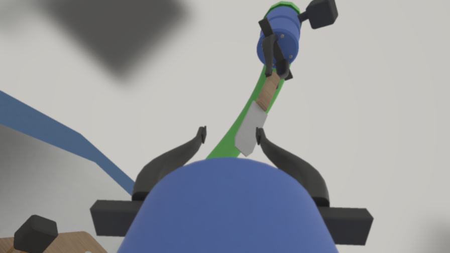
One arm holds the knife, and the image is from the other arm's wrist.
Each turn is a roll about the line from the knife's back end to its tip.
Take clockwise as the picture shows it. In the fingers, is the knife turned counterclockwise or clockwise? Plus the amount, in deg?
15° counterclockwise
